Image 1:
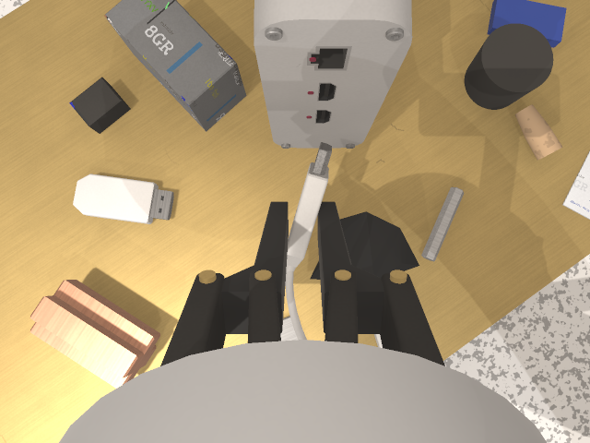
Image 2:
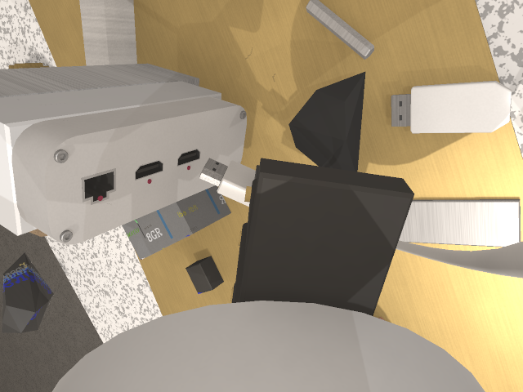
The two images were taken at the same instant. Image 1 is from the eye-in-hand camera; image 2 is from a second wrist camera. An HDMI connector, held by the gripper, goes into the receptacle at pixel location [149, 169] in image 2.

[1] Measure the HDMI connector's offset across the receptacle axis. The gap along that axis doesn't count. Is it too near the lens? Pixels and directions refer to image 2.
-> No

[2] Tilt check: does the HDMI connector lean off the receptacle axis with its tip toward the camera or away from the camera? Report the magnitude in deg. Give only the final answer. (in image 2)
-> toward, 31°

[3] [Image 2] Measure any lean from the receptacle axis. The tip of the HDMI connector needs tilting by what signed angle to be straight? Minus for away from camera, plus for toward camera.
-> -31°

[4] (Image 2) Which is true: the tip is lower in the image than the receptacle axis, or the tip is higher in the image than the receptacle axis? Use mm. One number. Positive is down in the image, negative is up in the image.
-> -10

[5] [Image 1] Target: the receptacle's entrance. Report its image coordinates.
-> [327, 92]

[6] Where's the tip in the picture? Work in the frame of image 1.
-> [326, 146]

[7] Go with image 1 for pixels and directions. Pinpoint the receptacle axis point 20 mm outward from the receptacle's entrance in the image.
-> [327, 152]

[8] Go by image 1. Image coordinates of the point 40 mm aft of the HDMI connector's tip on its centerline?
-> [296, 244]

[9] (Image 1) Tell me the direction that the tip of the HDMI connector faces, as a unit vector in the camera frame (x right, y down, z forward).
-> [0.27, -0.90, -0.35]

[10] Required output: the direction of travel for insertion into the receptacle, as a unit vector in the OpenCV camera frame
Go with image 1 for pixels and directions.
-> [0.00, -0.99, 0.10]

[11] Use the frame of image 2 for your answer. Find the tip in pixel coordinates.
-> [204, 166]

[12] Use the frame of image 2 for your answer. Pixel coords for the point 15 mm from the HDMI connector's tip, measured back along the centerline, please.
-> [236, 181]

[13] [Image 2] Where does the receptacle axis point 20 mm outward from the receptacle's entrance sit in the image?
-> [187, 185]

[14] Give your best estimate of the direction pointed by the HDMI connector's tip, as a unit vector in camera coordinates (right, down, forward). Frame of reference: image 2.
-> [-0.91, -0.41, -0.11]

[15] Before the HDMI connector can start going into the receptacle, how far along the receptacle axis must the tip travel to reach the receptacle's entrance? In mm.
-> 13 mm

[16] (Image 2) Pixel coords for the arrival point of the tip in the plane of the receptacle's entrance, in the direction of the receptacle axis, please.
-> [182, 157]

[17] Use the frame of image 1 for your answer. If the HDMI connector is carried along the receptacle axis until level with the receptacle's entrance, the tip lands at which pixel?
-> [326, 112]
